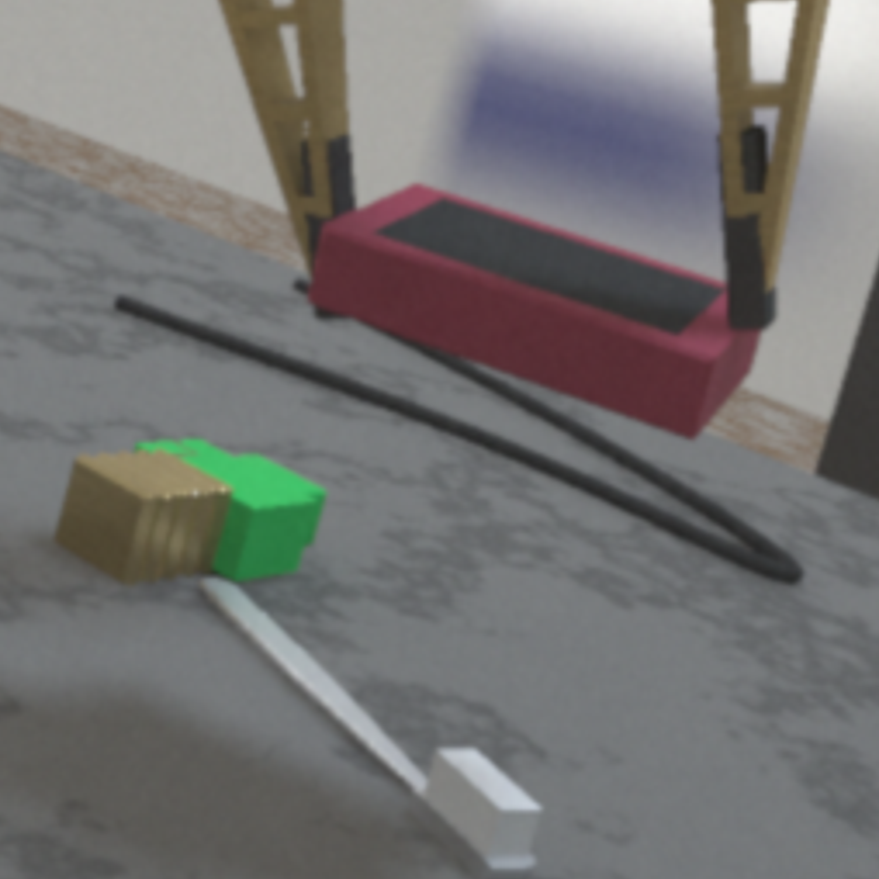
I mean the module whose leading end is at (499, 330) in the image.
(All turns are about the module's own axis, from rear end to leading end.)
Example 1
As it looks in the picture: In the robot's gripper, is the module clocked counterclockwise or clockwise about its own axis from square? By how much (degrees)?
Clockwise, 18°
